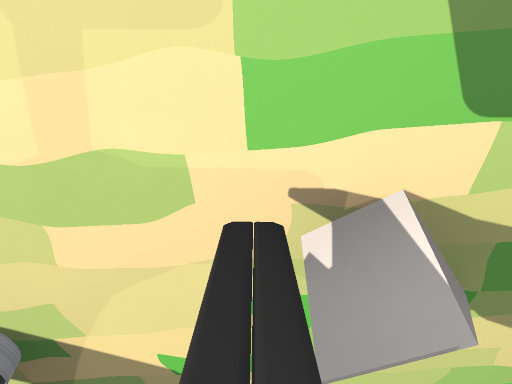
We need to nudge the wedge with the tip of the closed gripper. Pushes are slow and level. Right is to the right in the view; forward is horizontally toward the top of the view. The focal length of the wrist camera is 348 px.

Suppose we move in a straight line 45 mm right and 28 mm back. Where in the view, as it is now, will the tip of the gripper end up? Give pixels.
[399, 289]

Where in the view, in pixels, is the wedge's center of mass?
[390, 291]

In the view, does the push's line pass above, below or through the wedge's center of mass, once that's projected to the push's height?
Above it

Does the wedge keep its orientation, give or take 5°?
No
